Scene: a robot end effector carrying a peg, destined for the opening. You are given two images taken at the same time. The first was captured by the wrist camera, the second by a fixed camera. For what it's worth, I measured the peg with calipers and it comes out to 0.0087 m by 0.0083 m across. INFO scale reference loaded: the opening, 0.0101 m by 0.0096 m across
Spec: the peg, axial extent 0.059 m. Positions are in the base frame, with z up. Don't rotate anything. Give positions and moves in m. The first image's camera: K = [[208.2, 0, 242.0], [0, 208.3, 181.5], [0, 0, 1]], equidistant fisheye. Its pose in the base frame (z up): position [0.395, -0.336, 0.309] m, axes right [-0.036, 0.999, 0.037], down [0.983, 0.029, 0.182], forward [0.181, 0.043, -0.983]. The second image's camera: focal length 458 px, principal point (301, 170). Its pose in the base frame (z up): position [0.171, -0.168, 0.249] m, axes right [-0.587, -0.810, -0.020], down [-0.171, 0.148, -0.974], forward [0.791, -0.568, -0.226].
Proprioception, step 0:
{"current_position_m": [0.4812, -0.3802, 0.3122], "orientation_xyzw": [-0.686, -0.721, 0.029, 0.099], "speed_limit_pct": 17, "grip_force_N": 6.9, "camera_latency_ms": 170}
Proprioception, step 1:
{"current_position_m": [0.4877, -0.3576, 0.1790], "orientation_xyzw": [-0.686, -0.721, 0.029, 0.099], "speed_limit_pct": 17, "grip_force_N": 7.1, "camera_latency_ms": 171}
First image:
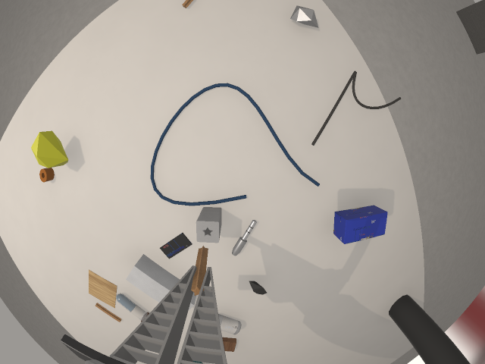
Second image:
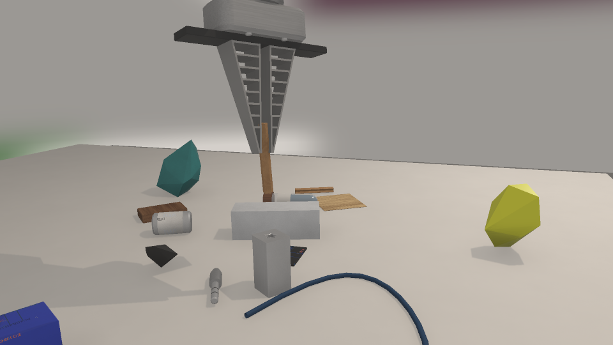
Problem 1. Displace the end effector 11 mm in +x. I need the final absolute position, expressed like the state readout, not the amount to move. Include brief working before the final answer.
Now at [0.4877, -0.3576, 0.1790]
Move by [0.0110, 0.0000, 0.0000]
x: 0.4877 + 0.0110 = 0.4987
y: -0.3576 + 0.0000 = -0.3576
z: 0.1790 + 0.0000 = 0.1790
Answer: [0.4987, -0.3576, 0.1790]
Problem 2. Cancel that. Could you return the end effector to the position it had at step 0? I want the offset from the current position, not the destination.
[-0.0065, -0.0226, 0.1332]
